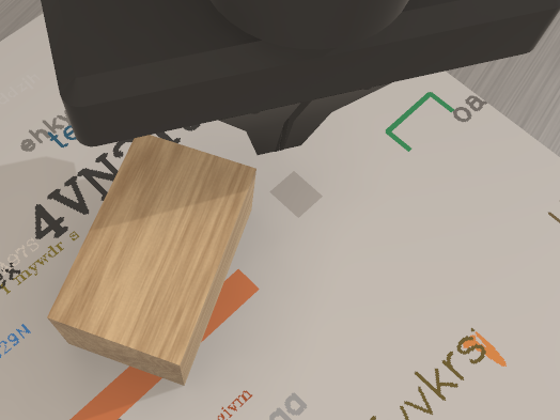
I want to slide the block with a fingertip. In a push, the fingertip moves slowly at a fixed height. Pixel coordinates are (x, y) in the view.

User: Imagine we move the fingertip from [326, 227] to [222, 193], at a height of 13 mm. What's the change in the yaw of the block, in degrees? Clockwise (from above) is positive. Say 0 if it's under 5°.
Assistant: -26
